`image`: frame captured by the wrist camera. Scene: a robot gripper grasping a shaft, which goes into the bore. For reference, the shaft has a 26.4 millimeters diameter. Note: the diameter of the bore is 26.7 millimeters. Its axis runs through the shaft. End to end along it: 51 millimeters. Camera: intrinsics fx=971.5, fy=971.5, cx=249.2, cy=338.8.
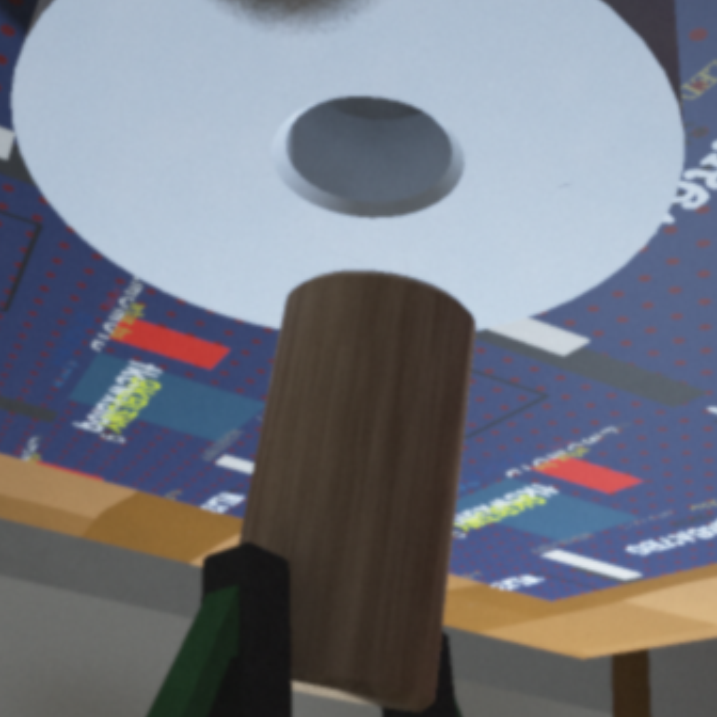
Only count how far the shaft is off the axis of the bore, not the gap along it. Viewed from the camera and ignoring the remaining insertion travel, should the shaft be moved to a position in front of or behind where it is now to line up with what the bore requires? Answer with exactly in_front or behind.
behind
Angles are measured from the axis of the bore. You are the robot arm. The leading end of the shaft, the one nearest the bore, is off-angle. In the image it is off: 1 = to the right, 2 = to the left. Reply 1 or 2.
1
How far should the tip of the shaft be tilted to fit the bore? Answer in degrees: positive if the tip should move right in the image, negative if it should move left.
-2.5°
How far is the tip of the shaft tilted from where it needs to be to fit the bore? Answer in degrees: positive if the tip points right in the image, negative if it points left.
+2.5°
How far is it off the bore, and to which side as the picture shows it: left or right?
4.4 mm to the right
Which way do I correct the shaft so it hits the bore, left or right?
left
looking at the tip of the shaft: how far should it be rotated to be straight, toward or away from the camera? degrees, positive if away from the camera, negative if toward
+5.5°
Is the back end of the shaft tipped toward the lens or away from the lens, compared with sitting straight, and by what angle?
Away from the lens, 5.5°
